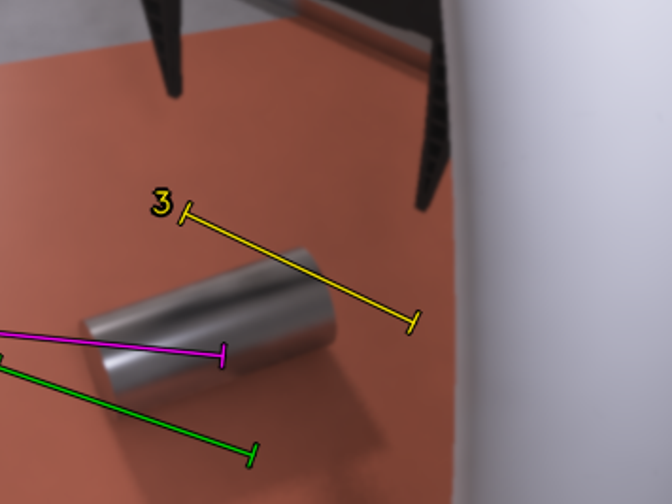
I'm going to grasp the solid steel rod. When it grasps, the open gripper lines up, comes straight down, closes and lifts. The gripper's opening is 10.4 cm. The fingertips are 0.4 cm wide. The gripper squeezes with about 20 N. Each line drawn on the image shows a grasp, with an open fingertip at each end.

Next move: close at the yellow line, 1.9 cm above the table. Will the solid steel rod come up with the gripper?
No
